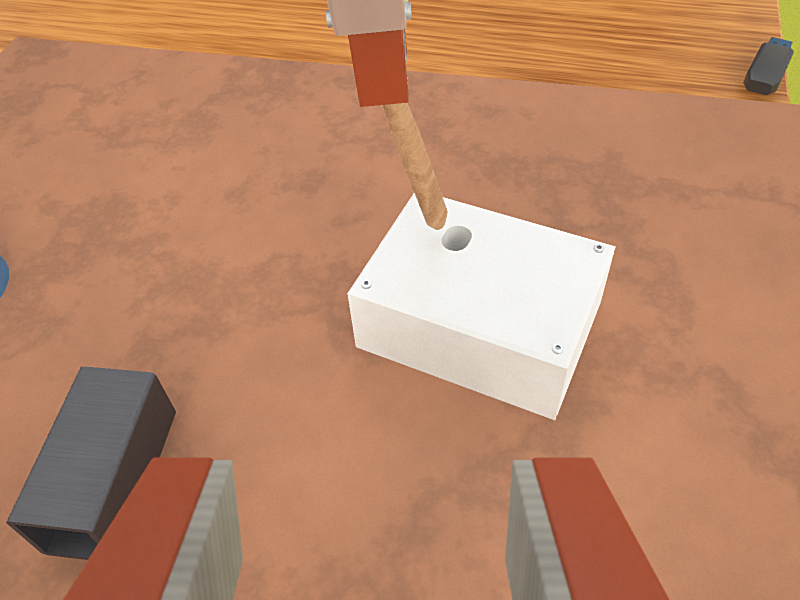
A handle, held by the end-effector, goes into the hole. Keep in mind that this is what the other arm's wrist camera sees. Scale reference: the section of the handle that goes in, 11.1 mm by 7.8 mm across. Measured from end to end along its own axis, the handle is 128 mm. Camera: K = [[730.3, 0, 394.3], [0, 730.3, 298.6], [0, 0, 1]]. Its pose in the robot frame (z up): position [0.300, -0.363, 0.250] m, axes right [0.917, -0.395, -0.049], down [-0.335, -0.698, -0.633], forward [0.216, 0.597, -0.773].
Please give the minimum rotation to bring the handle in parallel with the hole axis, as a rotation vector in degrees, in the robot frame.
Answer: [8, 13, 0]
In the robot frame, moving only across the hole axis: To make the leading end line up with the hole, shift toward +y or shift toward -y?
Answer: -y
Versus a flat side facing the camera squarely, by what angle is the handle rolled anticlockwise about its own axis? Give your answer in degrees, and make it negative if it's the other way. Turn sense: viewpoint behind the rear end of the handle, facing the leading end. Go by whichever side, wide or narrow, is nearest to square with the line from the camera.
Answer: -34
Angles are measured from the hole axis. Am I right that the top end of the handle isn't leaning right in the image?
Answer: Yes
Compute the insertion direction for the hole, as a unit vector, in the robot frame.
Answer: [0.00, 0.00, -1.00]
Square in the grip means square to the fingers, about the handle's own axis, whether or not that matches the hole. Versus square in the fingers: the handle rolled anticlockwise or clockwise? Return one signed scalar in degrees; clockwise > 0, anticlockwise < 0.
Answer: 23
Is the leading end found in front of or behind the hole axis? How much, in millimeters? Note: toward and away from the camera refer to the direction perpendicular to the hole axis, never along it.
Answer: behind, 2.6 mm
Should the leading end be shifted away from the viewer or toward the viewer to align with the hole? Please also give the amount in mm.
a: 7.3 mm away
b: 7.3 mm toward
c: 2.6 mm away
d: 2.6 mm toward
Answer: d
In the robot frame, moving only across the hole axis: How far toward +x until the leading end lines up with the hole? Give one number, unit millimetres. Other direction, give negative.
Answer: 5.1
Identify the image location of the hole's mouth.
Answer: (456, 238)
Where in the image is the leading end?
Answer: (439, 224)
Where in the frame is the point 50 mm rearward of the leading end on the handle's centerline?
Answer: (402, 124)
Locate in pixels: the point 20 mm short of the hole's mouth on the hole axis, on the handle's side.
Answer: (457, 201)
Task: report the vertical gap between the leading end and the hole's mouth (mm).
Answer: 5.4 mm
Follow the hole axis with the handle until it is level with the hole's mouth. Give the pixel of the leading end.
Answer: (439, 233)
